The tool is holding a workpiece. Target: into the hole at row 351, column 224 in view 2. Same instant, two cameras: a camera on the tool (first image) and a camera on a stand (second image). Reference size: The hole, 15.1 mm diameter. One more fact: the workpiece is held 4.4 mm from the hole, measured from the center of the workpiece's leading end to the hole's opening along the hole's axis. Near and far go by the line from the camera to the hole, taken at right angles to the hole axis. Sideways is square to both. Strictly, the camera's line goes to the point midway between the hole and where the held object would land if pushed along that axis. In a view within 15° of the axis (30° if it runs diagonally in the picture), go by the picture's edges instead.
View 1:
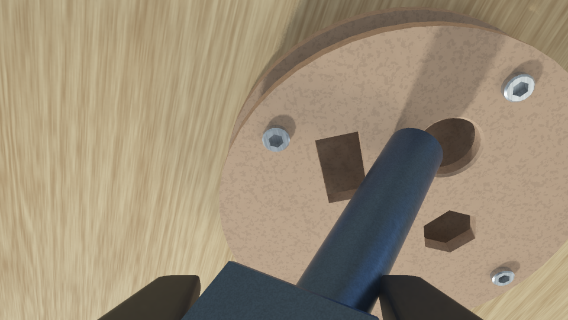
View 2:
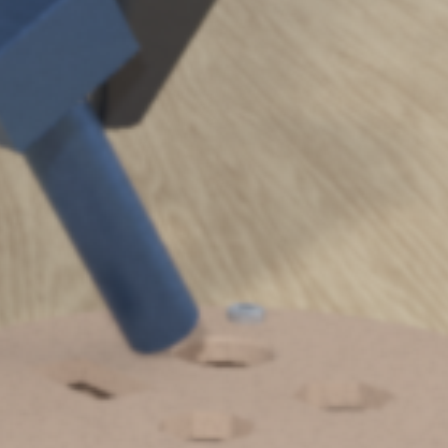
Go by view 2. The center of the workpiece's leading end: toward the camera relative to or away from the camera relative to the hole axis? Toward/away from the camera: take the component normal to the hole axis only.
Toward
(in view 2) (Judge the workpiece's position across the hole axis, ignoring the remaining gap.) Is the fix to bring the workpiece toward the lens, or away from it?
Away from the lens, 2.1 mm.
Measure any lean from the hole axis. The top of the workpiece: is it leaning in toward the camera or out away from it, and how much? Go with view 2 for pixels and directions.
In toward the camera, 25 degrees
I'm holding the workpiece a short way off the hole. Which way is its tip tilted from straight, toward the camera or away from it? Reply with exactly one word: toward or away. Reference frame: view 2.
away
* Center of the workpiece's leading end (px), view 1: x=414, y=150
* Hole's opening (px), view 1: x=448, y=148
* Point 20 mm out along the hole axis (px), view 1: x=486, y=202
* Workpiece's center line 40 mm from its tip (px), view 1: x=333, y=298
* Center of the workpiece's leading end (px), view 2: x=162, y=325
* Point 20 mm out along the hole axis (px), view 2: x=228, y=221
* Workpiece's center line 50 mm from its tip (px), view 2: x=20, y=65
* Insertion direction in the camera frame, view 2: [-0.03, 0.99, 0.15]
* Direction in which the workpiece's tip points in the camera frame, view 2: [0.37, 0.77, 0.52]
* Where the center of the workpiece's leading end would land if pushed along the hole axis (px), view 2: x=162, y=354
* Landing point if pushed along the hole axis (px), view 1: x=409, y=140
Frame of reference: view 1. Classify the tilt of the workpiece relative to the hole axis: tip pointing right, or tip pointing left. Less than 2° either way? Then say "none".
Right
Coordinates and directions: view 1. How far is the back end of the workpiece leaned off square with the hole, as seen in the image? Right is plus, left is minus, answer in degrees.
-32°
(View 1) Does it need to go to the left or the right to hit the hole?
right
